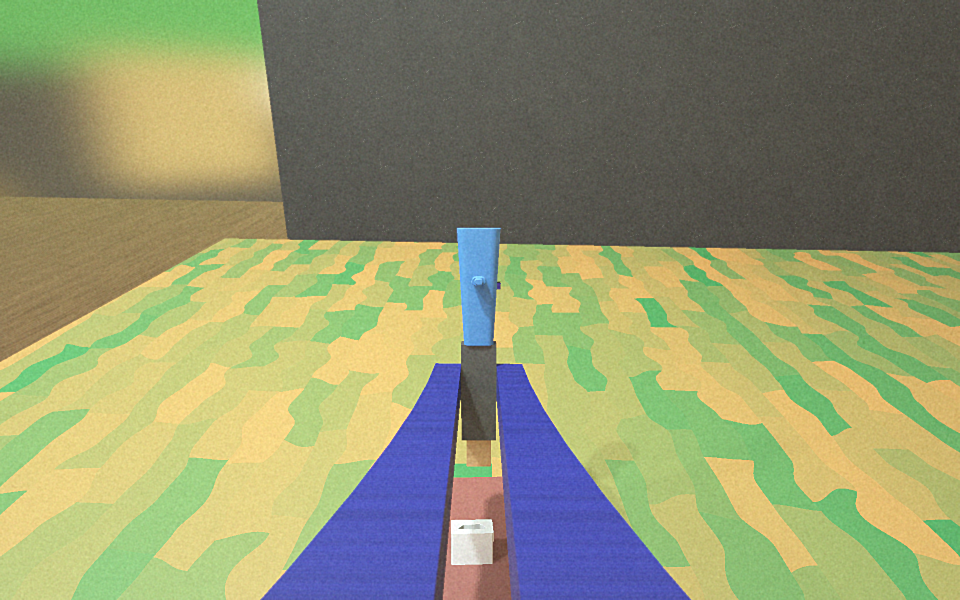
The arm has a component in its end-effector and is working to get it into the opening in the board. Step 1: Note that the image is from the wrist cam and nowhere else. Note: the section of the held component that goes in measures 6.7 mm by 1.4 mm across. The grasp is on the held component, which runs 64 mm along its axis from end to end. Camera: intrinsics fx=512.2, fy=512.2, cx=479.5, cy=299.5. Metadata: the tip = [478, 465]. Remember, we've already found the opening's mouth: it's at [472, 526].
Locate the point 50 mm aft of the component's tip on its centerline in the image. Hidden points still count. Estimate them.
[478, 284]

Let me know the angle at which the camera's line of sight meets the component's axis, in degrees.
64 degrees

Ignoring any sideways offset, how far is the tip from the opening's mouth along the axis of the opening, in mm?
11.9 mm

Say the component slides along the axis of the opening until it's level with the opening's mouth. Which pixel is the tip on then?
[478, 504]

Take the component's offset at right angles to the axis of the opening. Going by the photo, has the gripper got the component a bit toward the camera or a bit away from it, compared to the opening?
A bit away from the camera, 9.6 mm.

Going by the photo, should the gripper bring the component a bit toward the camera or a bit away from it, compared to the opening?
A bit toward the camera, 9.6 mm.

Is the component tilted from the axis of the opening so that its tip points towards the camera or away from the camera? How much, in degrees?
Towards, 4 degrees

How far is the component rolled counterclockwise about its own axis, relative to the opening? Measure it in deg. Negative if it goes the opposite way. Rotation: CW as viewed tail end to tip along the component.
-3

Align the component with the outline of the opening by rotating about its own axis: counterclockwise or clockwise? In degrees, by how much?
Counterclockwise, 3 degrees
